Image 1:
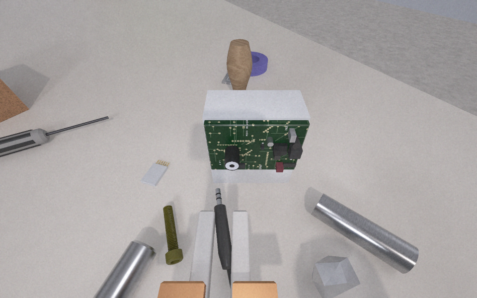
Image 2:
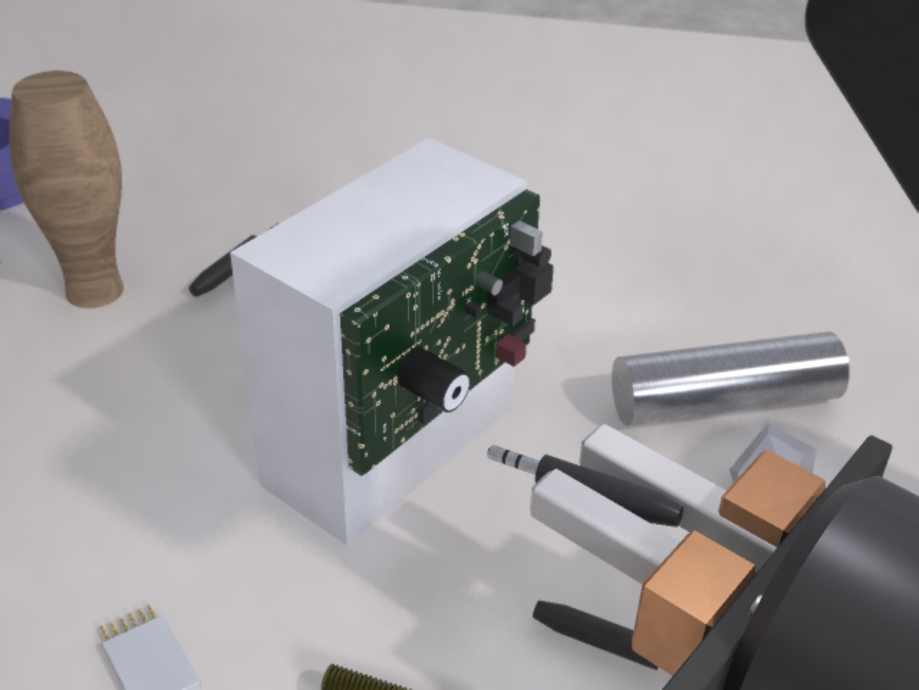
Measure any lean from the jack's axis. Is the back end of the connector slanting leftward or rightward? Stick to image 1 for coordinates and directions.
It slants rightward.

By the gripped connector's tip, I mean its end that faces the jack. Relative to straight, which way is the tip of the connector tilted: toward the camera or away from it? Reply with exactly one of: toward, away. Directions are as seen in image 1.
away

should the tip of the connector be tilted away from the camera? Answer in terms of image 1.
no

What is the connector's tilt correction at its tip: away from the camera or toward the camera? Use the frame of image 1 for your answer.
The tip needs 5.5° toward the camera.

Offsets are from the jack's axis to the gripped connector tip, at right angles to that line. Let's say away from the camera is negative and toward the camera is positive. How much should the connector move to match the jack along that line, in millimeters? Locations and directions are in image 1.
+2.6 mm

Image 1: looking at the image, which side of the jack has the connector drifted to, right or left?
left

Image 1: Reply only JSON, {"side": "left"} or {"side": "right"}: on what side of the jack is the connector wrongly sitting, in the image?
{"side": "left"}
